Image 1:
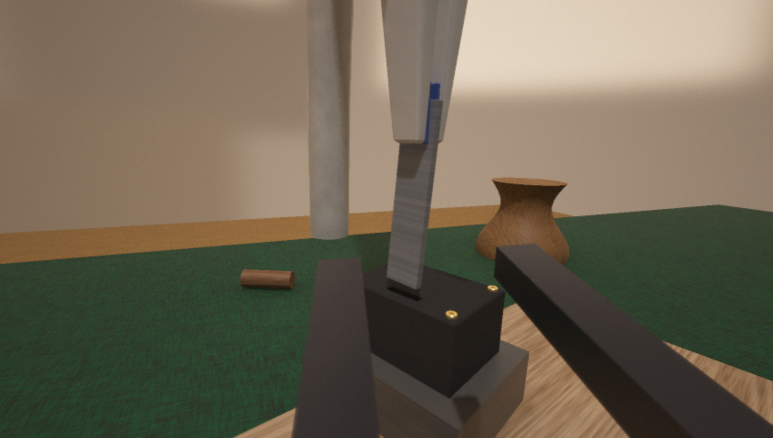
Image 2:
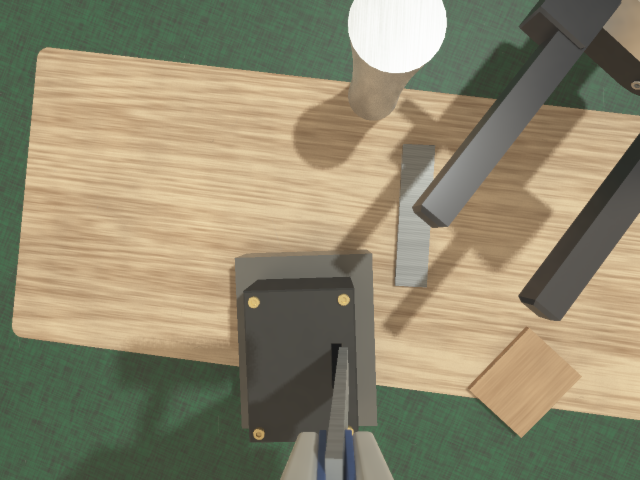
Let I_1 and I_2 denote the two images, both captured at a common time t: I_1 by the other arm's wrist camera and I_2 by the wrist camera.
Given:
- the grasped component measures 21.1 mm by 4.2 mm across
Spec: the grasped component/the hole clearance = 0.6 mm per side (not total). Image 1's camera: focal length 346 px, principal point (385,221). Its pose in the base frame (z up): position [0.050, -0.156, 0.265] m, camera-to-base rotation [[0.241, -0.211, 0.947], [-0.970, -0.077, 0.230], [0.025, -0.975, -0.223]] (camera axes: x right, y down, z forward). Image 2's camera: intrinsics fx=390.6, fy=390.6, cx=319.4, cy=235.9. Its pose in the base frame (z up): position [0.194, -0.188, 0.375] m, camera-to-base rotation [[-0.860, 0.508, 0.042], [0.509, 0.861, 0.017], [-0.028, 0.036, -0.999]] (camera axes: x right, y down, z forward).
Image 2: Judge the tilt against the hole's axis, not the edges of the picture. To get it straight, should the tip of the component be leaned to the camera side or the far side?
Lean it 2° to the camera side.
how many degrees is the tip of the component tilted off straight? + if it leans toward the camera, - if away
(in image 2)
-2°
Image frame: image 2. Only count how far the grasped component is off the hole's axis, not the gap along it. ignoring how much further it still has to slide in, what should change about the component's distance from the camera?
make it farther
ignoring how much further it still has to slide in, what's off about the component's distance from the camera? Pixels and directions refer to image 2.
it's too close
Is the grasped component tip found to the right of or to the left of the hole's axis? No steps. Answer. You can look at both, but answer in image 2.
right
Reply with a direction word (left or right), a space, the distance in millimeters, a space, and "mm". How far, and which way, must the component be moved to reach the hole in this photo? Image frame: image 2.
left 3 mm
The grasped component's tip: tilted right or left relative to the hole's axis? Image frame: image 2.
right
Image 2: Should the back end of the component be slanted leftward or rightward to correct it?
It should be slanted rightward.
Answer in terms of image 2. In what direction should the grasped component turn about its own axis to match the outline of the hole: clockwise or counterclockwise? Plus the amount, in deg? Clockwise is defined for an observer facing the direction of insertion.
1° counterclockwise
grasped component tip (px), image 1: (403,282)
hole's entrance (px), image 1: (404,293)
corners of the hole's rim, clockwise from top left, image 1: (386,288), (392,286), (423,298), (417,301)
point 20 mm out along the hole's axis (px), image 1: (405,259)
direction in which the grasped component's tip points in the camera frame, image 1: [-0.09, 0.97, 0.21]
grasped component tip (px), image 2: (344,368)
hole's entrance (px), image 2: (337,365)
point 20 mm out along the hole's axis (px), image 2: (337,382)
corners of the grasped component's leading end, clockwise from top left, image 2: (339,346), (347,346), (348,390), (340,390)
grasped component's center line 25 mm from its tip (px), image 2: (342,389)
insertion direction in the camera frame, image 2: [0.03, -0.04, 1.00]
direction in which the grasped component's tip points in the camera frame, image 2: [0.09, 0.00, 1.00]
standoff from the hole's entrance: 8 mm
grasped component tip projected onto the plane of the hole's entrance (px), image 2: (343,362)
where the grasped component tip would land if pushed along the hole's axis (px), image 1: (402,295)
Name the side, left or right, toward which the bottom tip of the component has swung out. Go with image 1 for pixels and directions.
left
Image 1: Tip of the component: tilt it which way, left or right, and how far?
4° to the right
